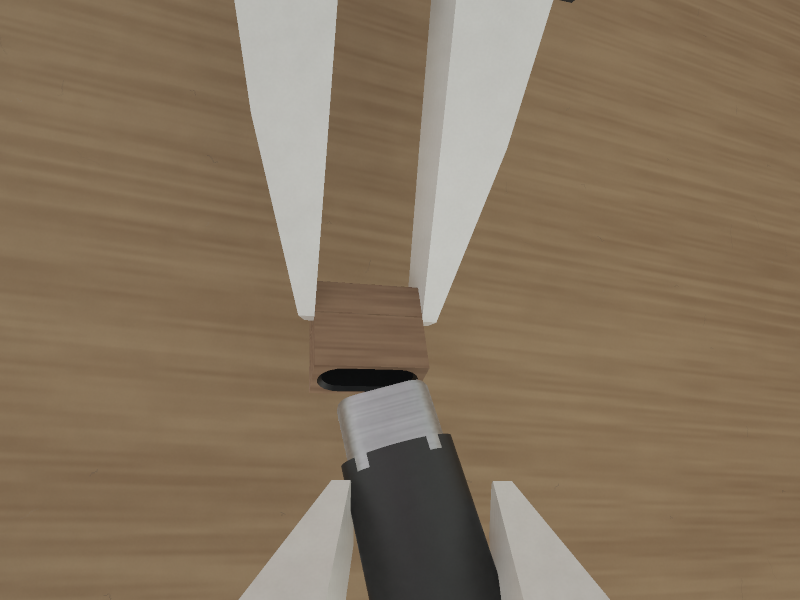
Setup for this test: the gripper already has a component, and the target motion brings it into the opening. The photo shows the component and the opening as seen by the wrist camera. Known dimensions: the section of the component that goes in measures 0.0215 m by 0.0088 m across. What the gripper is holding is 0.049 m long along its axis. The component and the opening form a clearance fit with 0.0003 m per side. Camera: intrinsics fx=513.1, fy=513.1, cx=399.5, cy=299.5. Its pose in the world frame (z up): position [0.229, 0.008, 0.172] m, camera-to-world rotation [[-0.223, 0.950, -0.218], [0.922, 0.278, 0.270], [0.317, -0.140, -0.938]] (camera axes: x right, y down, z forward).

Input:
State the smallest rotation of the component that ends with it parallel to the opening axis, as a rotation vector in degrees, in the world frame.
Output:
[5, 2, -9]

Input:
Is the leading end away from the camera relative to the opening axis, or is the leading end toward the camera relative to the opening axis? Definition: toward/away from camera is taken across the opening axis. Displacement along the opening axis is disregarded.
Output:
Toward

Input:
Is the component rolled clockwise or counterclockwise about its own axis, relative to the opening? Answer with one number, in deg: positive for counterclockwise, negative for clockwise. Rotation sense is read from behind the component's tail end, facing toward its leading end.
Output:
15

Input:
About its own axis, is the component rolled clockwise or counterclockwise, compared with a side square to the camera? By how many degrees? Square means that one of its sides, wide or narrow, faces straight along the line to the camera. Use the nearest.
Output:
Clockwise, 3 degrees

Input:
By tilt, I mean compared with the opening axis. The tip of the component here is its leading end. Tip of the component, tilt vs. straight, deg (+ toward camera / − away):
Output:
2°

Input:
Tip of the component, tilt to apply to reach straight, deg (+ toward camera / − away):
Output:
-2°

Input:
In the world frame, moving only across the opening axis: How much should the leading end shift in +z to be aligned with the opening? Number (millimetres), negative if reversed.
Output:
-2.4

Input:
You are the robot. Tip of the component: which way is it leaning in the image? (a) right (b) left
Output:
b

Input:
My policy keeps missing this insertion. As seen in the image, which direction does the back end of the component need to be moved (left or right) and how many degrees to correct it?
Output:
Left, 10 degrees

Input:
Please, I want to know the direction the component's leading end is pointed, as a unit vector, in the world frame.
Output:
[-0.82, -0.32, -0.47]

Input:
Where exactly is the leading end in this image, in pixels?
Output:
(381, 395)

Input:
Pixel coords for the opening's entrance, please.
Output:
(368, 380)

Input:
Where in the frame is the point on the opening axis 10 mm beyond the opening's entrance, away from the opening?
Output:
(370, 420)

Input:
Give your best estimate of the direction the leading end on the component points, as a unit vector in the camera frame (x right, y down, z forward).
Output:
[-0.27, -0.80, 0.53]

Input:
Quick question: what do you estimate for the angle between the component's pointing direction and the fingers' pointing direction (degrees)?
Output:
43 degrees

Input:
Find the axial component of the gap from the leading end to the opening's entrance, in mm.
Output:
4.9 mm

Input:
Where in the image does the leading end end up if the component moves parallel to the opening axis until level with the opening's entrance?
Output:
(380, 376)

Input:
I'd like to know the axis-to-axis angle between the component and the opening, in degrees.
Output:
10 degrees

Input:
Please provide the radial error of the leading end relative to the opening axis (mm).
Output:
3.5 mm
